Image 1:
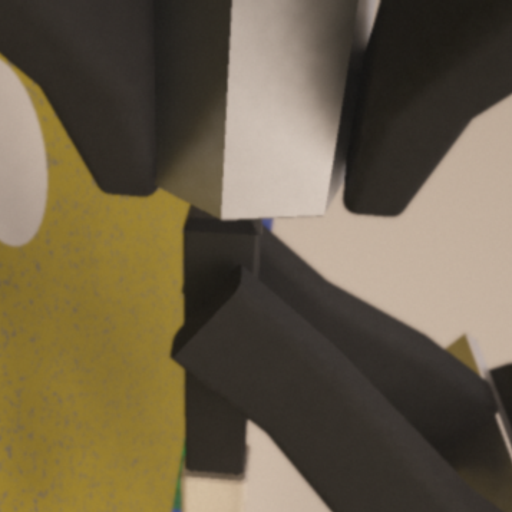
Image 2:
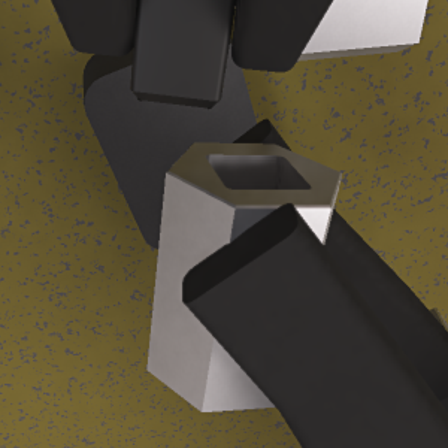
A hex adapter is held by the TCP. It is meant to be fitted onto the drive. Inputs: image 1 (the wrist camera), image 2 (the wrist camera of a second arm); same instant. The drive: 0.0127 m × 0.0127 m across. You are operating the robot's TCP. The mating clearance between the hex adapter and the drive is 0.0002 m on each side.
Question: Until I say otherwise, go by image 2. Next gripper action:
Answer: Twist the hex adapter 13° anticlockwise, as seen from its tail end. Shift the hex adapter 13.7 mm to the left and 3.6 mm further from the camera. Then guide it straight on.
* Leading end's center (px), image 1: [251, 184]
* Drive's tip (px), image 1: [224, 207]
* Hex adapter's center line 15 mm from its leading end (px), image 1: [261, 60]
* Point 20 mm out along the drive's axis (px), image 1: [228, 65]
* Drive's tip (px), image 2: [175, 93]
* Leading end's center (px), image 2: [257, 171]
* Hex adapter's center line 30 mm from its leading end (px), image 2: [227, 336]
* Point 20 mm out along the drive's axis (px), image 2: [160, 217]
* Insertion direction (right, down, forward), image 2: [0.11, -0.78, -0.61]
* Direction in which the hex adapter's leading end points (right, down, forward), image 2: [0.09, -0.80, -0.59]
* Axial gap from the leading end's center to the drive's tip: 8.4 mm
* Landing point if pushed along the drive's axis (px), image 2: [268, 115]
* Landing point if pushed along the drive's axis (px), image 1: [248, 243]
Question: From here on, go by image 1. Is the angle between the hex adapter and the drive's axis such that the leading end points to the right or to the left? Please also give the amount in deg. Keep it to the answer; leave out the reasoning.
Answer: Left, 1°
